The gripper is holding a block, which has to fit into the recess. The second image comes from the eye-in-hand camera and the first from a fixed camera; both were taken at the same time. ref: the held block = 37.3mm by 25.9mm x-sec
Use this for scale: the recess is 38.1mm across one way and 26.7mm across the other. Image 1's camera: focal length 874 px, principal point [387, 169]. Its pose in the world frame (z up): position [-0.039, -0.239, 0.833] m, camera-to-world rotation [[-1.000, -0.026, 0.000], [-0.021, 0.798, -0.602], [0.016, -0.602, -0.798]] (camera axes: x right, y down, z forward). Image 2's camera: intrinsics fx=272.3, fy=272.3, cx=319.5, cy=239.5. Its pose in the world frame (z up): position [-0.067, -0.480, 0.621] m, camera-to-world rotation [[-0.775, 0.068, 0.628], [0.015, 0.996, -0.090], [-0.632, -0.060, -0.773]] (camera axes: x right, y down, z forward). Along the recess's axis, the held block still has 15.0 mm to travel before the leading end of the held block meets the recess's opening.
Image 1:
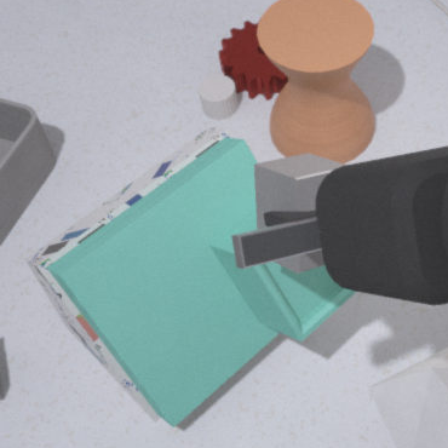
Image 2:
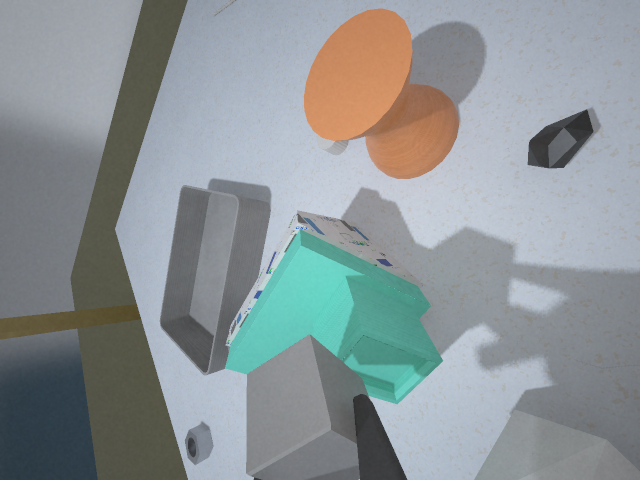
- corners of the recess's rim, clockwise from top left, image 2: [364, 339], [430, 364], [395, 397], [331, 377]
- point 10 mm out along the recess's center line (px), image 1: [318, 279]
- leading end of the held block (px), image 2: [309, 374]
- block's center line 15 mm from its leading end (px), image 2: [317, 417]
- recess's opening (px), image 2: [381, 370]
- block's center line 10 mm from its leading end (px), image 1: [296, 208]
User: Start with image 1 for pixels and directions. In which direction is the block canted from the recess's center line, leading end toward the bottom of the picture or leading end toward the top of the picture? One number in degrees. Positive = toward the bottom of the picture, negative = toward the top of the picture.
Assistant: -5
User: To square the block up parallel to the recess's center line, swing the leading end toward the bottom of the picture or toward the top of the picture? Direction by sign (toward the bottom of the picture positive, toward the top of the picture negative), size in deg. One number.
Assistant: 5
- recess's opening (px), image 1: [306, 275]
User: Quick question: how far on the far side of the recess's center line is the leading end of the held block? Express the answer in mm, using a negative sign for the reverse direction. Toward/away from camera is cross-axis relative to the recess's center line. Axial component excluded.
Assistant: -31.0
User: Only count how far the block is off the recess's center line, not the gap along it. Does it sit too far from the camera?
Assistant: No.
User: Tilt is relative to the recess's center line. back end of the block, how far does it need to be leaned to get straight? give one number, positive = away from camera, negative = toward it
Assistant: -7°
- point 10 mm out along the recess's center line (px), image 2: [388, 391]
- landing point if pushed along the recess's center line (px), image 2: [306, 342]
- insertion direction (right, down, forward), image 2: [-0.10, -0.46, 0.88]
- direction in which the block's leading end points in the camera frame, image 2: [-0.22, -0.51, 0.83]
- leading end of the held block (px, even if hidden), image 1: [282, 202]
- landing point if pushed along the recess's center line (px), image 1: [264, 198]
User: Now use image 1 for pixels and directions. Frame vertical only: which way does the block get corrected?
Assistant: Toward the bottom
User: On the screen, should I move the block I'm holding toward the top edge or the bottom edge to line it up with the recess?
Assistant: bottom
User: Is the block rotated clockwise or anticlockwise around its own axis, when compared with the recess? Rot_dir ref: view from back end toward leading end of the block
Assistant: clockwise
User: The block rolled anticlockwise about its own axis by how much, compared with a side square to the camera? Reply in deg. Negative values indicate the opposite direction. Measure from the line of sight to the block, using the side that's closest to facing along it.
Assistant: 29
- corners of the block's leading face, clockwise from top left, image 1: [254, 165], [305, 154], [308, 238], [258, 251]
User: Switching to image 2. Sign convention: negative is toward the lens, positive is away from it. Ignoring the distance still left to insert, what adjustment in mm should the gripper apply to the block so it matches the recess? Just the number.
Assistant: 28.1
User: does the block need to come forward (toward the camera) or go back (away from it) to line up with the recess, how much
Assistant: back, 28.1 mm
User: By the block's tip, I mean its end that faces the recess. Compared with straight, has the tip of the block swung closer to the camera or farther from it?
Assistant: closer
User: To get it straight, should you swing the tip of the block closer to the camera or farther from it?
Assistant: farther
